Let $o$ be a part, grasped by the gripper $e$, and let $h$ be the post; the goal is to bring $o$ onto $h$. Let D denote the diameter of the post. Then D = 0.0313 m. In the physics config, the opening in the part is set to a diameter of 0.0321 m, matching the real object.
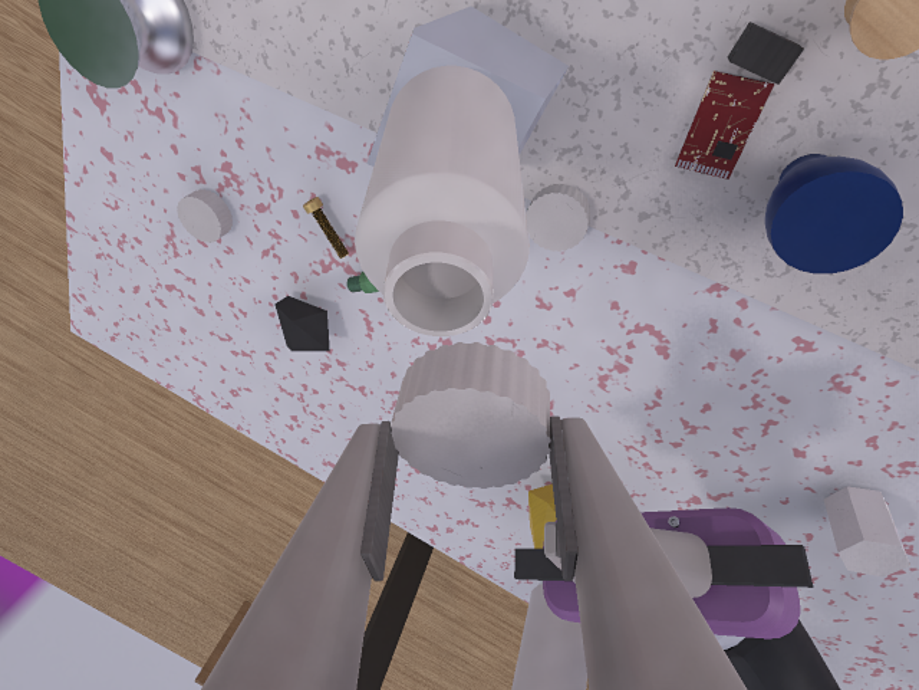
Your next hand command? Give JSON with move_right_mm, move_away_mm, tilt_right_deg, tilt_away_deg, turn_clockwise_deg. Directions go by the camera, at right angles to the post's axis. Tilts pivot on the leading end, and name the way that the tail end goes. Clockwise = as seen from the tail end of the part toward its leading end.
{"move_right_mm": -10.7, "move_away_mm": -3.2, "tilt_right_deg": 5, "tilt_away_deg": 3, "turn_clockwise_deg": 0}
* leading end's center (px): [475, 396]
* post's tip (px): [438, 298]
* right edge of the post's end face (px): [491, 301]
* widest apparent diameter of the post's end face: 106 px
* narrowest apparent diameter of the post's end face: 80 px
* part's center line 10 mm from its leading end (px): [470, 429]
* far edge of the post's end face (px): [437, 336]
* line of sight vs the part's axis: 49 degrees
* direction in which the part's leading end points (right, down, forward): [0.12, -0.65, 0.75]
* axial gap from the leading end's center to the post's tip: 32 mm
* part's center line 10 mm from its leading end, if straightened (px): [474, 431]
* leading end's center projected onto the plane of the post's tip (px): [475, 309]
